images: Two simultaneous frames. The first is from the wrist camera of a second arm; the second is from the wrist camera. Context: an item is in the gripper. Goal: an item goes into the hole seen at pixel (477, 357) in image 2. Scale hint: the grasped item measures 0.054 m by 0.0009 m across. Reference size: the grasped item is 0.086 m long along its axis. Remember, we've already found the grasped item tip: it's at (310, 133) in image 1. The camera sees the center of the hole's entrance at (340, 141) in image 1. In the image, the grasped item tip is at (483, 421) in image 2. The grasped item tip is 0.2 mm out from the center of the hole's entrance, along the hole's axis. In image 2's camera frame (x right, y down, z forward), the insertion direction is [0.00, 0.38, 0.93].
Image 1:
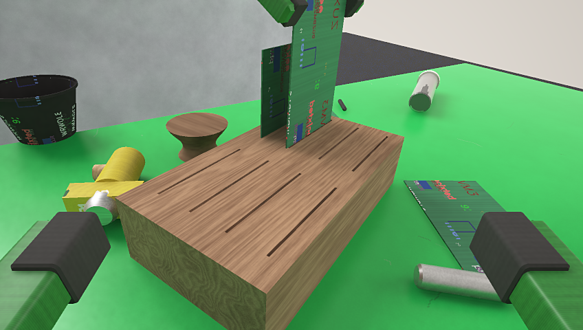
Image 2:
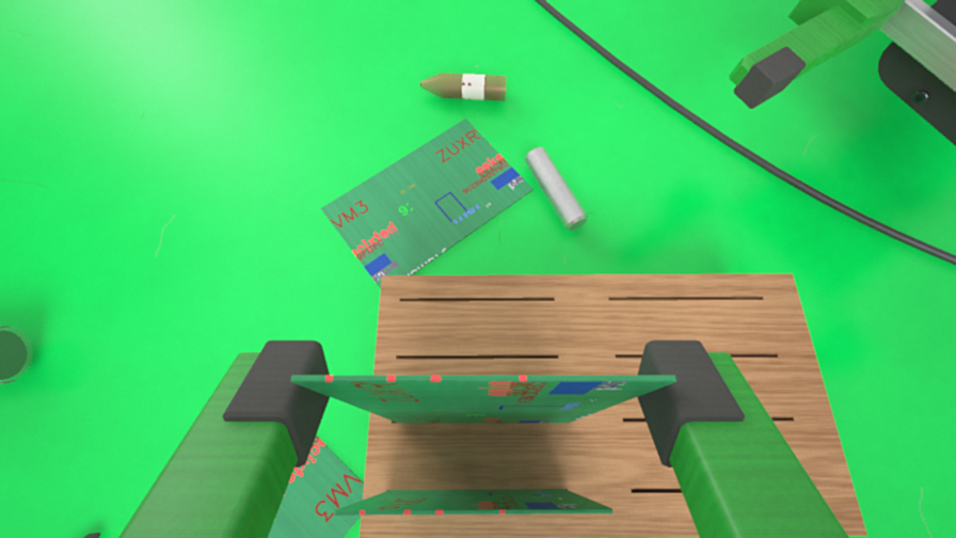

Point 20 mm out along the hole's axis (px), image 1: (345, 111)
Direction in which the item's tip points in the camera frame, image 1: [-0.06, 0.86, 0.50]
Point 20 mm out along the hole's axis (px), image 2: (476, 343)
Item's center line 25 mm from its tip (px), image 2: (483, 415)
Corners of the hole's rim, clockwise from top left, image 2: (399, 355), (555, 354), (555, 358), (398, 359)
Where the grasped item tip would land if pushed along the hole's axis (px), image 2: (483, 421)
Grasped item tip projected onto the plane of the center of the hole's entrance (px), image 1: (310, 133)
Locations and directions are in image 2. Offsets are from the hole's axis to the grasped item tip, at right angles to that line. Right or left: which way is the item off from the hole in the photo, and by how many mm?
Right, 2 mm
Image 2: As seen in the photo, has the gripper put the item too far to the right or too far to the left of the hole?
It has put it too far to the right.
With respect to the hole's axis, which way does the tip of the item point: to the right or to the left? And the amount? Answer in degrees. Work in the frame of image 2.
0 degrees
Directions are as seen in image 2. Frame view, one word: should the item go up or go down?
up
